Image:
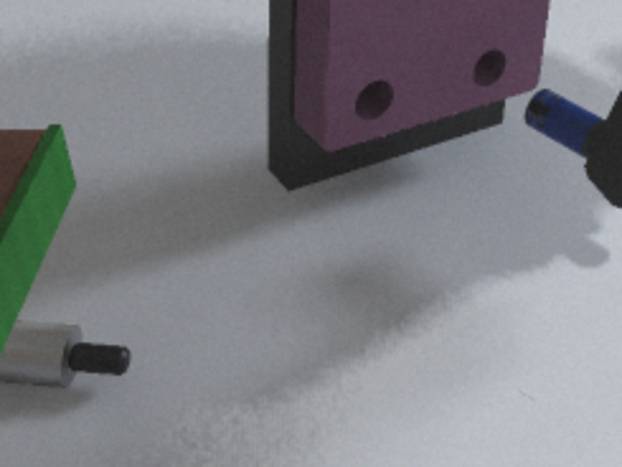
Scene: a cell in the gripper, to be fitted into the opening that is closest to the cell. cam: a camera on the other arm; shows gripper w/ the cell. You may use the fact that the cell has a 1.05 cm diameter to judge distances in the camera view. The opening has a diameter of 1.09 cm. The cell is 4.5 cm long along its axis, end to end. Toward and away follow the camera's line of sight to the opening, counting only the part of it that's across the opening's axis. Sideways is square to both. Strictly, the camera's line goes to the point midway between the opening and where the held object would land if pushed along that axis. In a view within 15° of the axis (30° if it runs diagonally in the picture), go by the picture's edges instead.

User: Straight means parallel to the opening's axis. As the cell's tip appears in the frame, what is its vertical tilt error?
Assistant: Tip tilted down
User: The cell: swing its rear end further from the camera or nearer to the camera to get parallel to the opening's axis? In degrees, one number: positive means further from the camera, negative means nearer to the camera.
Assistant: -7
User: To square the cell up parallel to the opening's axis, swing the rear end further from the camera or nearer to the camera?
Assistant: nearer
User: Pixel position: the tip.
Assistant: (537, 107)
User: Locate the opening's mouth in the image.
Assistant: (489, 68)
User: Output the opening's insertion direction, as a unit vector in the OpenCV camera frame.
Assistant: [-0.57, -0.39, 0.72]
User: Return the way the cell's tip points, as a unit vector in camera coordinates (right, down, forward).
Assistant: [-0.70, -0.36, 0.62]
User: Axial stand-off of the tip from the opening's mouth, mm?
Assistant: 20 mm
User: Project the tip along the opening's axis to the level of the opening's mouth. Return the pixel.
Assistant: (488, 71)
